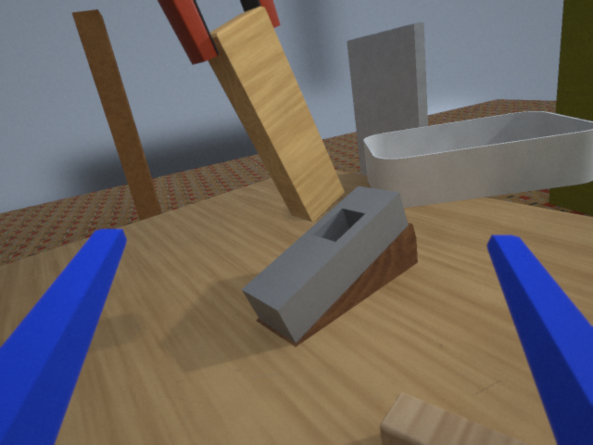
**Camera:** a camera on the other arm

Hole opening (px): (339, 224)
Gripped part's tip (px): (318, 205)
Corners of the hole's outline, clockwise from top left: (312, 234), (342, 208), (365, 213), (335, 241)
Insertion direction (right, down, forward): [0.36, 0.79, 0.50]
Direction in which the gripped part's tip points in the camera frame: [0.40, 0.74, 0.53]
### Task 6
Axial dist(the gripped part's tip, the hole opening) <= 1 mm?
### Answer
No
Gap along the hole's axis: 16.3 mm
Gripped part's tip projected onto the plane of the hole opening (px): (327, 227)
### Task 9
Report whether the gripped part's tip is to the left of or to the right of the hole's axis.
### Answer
Left
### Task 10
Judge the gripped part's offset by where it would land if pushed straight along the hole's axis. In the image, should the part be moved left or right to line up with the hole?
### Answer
Right
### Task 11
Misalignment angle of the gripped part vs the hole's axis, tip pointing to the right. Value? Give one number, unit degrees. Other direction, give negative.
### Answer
3
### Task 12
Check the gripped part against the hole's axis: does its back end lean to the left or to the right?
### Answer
Left
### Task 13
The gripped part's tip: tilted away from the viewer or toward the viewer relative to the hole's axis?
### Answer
Away
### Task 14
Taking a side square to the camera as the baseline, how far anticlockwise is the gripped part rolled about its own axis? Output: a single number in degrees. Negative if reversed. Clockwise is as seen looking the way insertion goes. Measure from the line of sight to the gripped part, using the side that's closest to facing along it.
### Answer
31
